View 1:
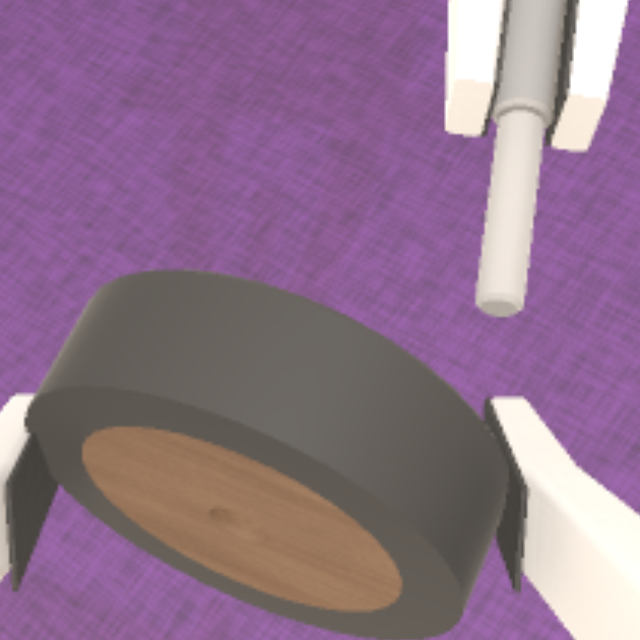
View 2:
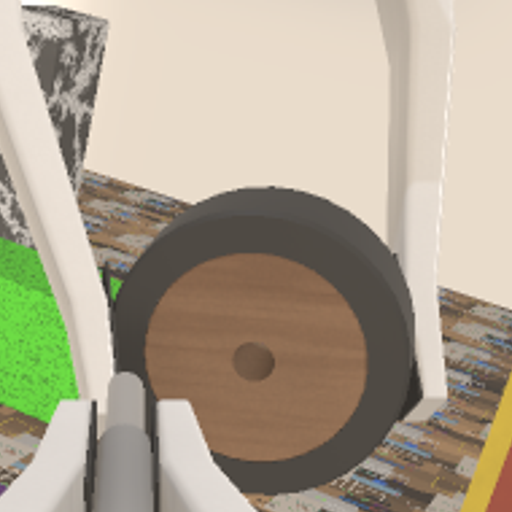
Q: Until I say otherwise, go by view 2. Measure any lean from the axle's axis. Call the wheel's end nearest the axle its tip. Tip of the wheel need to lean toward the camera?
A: Yes
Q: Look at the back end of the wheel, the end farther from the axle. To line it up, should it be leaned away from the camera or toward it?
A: Away
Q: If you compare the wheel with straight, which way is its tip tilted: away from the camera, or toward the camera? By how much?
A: Away from the camera, 3 degrees
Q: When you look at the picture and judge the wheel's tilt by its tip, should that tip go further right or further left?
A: The tip should go further right.
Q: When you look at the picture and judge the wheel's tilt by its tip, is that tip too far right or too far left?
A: The tip is too far left.
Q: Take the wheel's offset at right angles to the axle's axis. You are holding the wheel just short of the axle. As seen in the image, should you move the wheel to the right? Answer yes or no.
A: No
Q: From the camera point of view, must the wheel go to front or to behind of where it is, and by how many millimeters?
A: To front, 4 mm
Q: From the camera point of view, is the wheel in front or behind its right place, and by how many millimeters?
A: Behind, 4 mm
